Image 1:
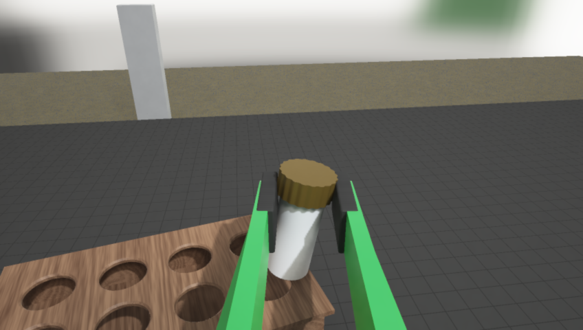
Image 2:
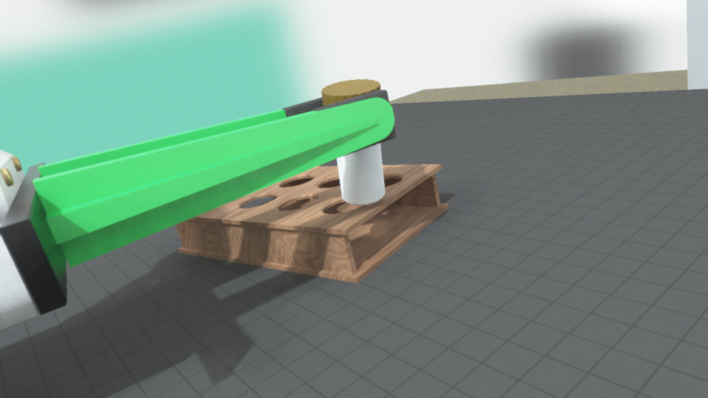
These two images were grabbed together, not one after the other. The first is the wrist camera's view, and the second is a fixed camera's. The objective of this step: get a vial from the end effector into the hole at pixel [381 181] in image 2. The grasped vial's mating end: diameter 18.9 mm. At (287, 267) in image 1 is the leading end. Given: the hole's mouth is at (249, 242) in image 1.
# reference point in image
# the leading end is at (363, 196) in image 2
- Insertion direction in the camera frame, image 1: [0.00, 0.90, 0.44]
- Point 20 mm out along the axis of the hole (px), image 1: (247, 209)
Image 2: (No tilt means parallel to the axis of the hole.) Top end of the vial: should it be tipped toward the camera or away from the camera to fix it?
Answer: away
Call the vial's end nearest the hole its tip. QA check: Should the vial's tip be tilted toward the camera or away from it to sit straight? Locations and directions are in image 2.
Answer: The tip should be tilted 9° toward the camera.
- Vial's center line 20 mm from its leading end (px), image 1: (295, 230)
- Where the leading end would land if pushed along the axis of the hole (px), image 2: (365, 202)
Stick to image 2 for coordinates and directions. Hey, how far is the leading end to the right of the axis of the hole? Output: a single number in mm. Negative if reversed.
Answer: -9.5
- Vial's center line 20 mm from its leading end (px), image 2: (358, 154)
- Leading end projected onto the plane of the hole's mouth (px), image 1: (287, 272)
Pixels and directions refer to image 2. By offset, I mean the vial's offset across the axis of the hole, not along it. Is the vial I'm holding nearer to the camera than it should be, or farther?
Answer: It's nearer than it should be.
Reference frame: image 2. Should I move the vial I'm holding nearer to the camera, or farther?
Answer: I should move it farther.
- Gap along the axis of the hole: 3.1 mm
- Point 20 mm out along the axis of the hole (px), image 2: (373, 142)
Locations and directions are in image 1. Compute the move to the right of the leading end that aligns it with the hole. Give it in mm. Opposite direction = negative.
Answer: -17.4
